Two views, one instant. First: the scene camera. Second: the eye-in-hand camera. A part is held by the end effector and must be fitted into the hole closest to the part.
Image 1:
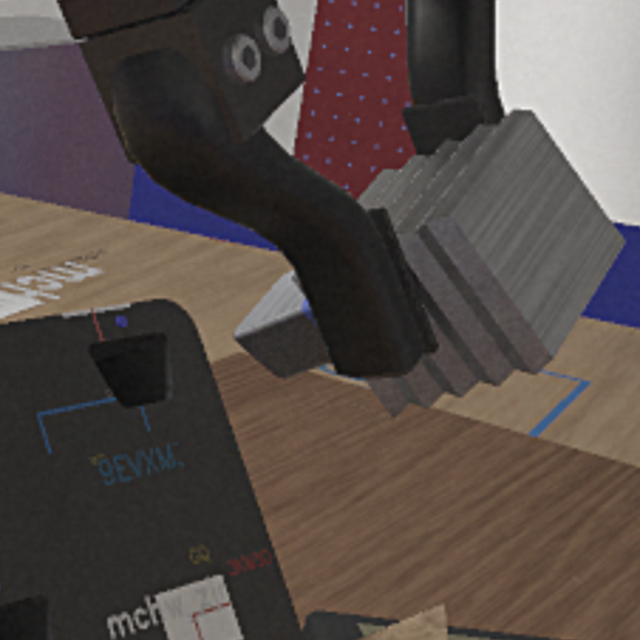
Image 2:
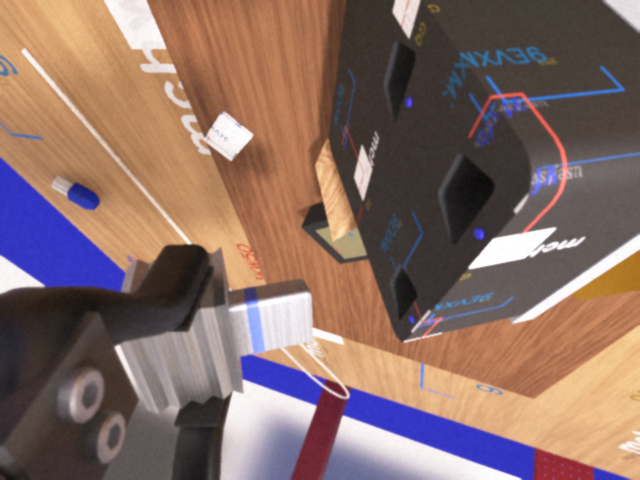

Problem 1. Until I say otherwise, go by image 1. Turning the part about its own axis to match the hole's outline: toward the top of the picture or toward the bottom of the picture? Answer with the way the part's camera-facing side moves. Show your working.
Across its leading end, its midline runs from (256, 304) to (297, 360)
Matched to the hole, that would run from (265, 299) to (288, 365)
So it's rolled about 26° toward the bottom of the picture
Final answer: Up

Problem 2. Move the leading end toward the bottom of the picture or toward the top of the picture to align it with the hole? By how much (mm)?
2.7 mm up

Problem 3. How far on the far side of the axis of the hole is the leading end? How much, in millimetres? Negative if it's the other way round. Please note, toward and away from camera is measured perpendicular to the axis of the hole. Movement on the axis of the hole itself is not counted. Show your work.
Image 1: leading end at (277, 332), hole at (137, 370)
Image 2: leading end at (307, 305), hole at (401, 290)
Let g be the gap along the axis, d the offset away from image 1's camera, and s the offset downward in image 1
s ≈ 2.7 mm
In image 1 it looks 21.6 mm out along the axis: 0.74 g + 0.67 d = 21.6
In image 2 it looks 26.4 mm out along the axis: 0.93 g + 0.32 d + 0.17 s = 26.4
Solving: g = 27.1 mm, d = 2.3 mm
Final answer: 2.3
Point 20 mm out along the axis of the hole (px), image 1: (226, 334)
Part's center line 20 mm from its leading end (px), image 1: (383, 291)
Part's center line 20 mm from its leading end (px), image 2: (236, 319)
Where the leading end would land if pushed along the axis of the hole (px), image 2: (396, 287)
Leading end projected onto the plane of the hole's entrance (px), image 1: (153, 381)

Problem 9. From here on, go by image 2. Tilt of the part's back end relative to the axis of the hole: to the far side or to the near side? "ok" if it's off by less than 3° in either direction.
ok
